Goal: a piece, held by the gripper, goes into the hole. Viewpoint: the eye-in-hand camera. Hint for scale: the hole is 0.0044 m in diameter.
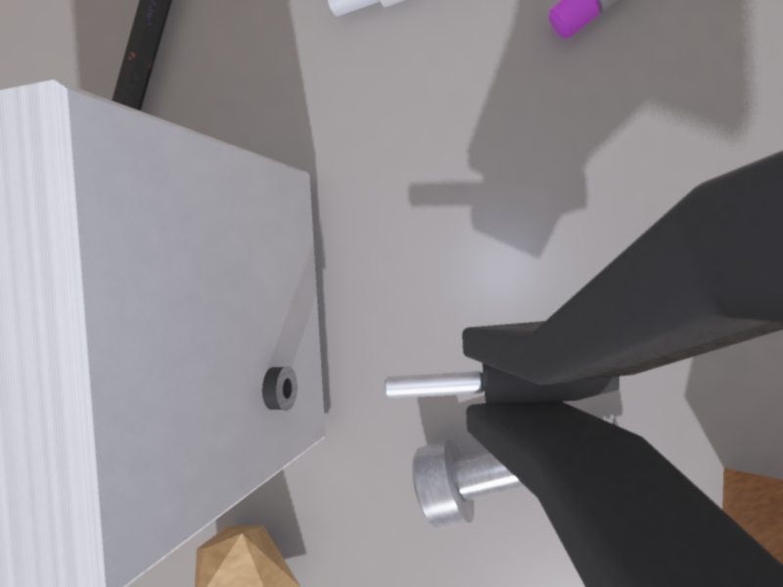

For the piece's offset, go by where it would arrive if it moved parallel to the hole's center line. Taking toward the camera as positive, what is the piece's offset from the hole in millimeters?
8.3 mm

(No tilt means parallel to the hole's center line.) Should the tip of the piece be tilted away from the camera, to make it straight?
Yes

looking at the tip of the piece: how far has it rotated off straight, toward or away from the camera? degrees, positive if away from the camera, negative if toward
-6°

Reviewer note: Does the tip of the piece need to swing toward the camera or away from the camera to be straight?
The tip needs to swing 6° away from the camera.

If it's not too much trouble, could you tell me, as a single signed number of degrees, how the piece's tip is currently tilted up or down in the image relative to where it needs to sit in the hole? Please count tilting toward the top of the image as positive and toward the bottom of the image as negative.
-4°

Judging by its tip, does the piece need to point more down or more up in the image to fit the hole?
up
